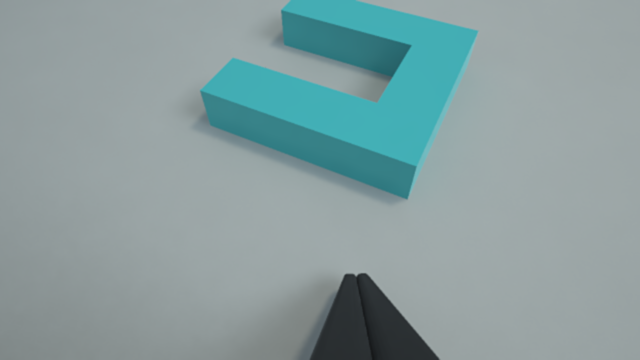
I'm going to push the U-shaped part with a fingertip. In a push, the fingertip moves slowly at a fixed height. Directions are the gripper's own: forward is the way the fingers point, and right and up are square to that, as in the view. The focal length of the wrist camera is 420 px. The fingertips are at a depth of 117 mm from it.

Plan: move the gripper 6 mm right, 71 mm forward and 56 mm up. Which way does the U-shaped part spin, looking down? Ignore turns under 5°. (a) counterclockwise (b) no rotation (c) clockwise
b
